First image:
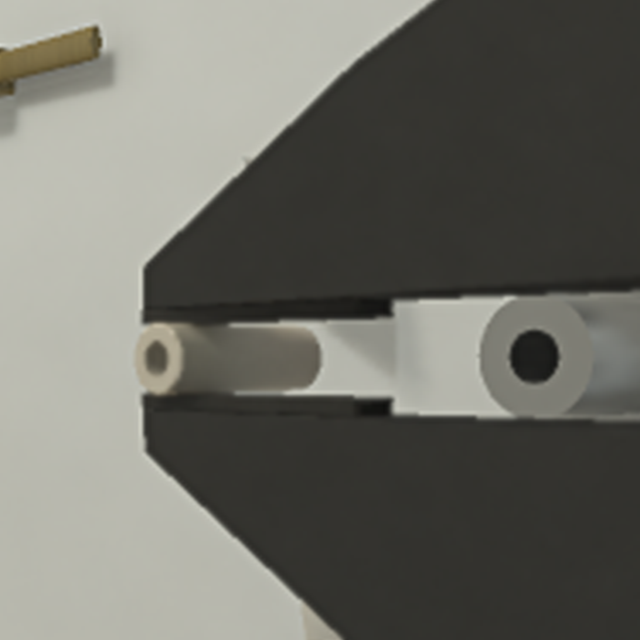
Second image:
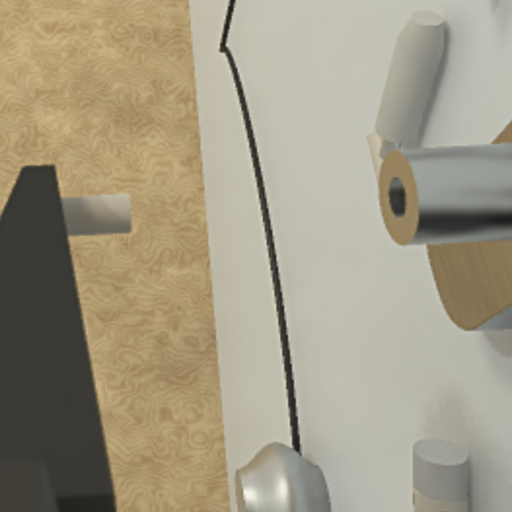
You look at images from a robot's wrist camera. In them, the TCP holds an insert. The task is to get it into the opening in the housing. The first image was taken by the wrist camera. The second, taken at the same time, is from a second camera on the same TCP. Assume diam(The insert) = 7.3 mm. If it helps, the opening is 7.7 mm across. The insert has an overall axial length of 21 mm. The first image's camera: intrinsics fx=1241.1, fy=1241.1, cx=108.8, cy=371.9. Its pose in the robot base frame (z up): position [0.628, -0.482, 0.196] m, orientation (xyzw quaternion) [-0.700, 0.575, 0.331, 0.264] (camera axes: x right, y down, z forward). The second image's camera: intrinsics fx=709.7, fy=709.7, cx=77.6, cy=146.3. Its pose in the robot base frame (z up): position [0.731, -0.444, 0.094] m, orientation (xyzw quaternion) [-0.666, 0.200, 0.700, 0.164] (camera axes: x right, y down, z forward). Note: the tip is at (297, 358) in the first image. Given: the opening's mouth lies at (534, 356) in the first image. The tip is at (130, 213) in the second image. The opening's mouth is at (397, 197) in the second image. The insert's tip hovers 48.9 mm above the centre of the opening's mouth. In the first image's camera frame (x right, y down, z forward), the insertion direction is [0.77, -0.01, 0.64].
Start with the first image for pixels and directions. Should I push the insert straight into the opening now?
Yes. It's lined up and straight, so slide it straight in.
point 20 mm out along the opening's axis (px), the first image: (448, 357)
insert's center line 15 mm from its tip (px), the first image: (201, 358)
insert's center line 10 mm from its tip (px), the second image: (76, 216)
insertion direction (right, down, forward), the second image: [1.00, -0.06, -0.03]
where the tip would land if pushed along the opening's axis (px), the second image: (397, 197)
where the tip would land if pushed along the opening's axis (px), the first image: (533, 356)
